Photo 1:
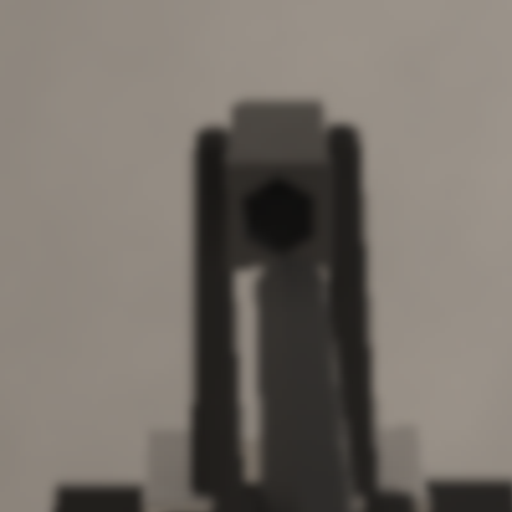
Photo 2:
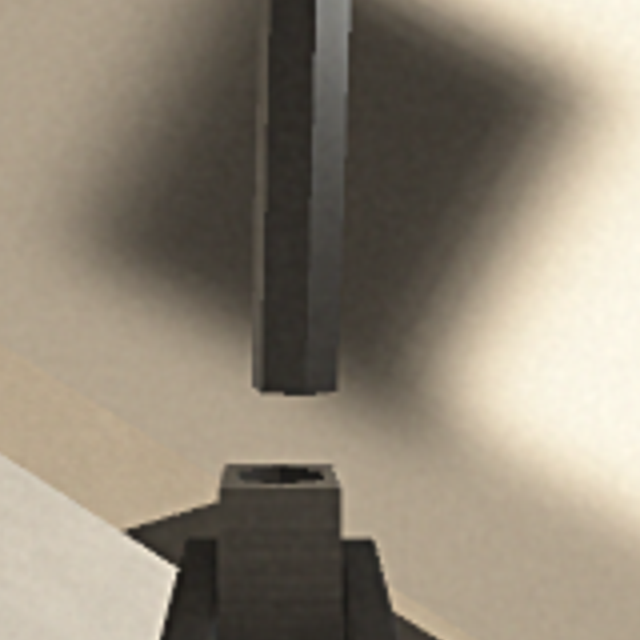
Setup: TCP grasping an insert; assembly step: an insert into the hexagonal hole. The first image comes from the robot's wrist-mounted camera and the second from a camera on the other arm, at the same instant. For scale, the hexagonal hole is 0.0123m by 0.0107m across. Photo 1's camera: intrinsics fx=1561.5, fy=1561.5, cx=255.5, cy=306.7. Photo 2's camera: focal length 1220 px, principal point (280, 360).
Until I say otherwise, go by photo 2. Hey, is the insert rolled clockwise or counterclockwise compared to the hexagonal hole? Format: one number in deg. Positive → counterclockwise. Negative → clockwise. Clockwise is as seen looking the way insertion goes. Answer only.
+14
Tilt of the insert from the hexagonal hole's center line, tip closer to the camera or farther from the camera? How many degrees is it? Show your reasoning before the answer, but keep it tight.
If it were straight, the insert would be seen about 83° from end-on
It's seen about 80° from end-on
Its tail end leans 83 - 80 = 3° closer to the camera, so its tip points farther from the camera
So: farther, 3°
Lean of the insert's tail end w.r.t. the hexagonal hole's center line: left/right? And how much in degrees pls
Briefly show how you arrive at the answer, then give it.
Tip at (293, 388)
30 mm back along its center line: (300, 130)
If it were straight, that would be at (294, 131)
The difference has a component of 6.5 px right
At about 8.69 px/mm, that's 6.5 / 8.69 = 0.7 mm
Its tail end leans asin(0.7 / 30) = 1° that way, so its tip points left
So: right, 1°
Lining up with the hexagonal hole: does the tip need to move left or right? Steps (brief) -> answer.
Tip at (293, 388), hexagonal hole at (279, 475)
Gap along the axis ≈ 11.6 mm
Pushed straight in, it lands at (293, 485)
Its miss has a component of 13.7 px right
Scale that way ≈ 8.22 px/mm
Offset = 13.7 / 8.22 = 1.7 mm
So: left
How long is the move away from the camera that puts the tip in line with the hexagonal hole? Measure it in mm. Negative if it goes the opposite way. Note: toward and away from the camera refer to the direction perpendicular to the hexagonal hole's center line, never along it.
+6.3
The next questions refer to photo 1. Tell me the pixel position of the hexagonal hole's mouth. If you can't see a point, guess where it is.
(278, 217)
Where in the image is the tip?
(291, 287)
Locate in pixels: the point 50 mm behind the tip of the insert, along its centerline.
(306, 475)
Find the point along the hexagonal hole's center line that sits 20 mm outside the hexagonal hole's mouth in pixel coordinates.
(278, 266)
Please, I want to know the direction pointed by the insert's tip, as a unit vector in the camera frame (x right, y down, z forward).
[-0.01, -0.42, 0.91]
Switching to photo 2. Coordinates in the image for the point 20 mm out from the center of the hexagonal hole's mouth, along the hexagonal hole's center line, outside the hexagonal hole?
(279, 314)
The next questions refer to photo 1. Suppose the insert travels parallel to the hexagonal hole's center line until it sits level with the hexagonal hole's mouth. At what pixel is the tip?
(290, 258)
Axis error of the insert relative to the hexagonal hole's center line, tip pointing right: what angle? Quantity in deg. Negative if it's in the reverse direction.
-1
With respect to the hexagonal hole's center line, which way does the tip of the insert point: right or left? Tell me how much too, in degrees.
left, 1°
